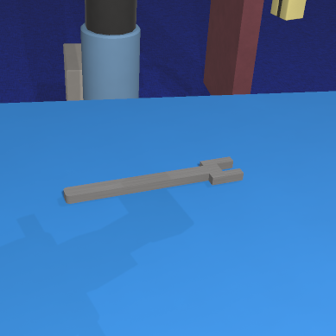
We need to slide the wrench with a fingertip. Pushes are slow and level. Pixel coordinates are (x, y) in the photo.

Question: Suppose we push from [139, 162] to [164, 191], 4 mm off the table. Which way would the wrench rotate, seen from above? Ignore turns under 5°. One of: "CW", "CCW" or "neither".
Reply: CCW
